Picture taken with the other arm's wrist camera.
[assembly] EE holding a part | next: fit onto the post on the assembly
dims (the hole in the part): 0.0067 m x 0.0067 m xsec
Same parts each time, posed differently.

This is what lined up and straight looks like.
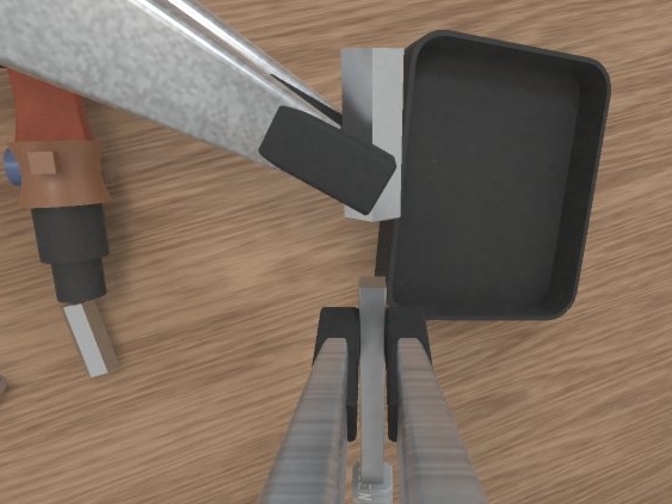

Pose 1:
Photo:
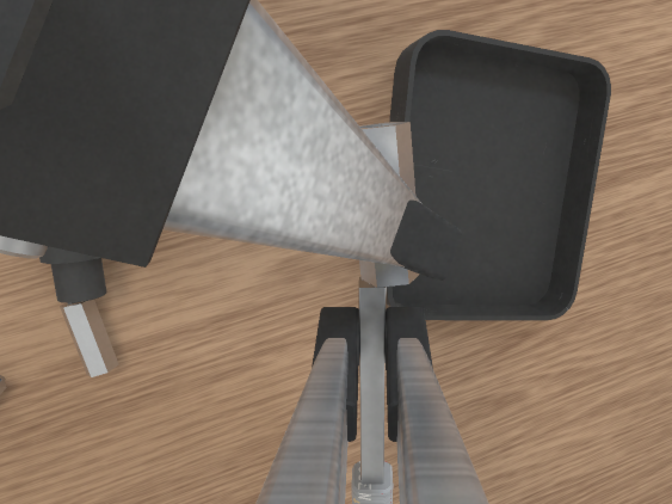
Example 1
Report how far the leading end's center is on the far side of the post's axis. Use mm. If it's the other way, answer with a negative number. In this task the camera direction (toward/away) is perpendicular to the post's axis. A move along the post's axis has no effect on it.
-2.4
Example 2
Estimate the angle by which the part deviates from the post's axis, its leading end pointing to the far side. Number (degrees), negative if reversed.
-2
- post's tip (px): (372, 282)
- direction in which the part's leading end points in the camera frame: [0.10, 0.94, 0.32]

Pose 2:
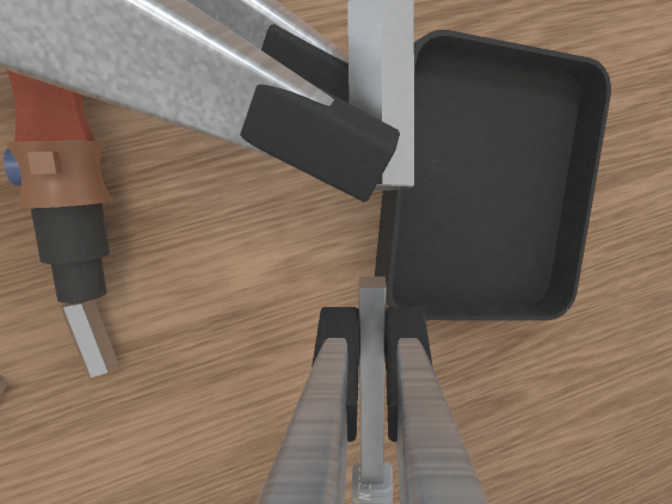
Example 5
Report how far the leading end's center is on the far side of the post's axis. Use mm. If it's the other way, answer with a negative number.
-11.4
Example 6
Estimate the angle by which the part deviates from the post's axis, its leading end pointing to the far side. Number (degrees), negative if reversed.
-18
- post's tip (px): (372, 282)
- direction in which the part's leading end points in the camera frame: [0.01, 1.00, 0.06]

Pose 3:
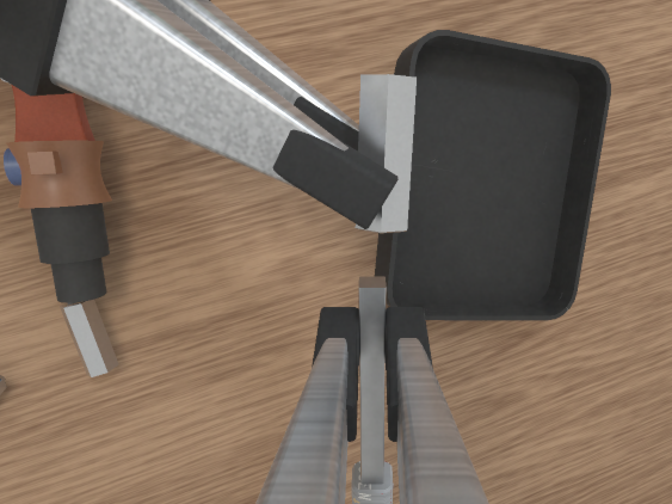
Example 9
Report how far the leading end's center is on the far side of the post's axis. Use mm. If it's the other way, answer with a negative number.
+6.2
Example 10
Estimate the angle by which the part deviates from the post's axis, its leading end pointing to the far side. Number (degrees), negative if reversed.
-7
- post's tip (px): (372, 282)
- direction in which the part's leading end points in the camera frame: [-0.04, 0.97, 0.25]

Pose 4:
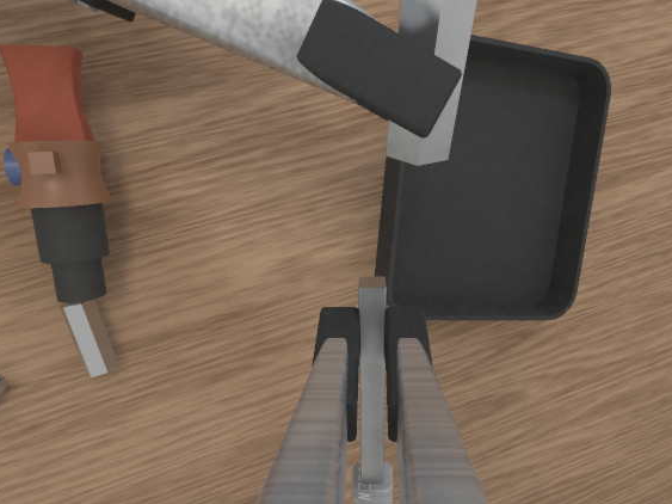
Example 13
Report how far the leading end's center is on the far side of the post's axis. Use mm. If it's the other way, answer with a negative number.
-5.9
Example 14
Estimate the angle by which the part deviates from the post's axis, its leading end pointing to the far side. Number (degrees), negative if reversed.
+15
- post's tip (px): (372, 282)
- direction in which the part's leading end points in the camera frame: [-0.08, 0.81, 0.59]
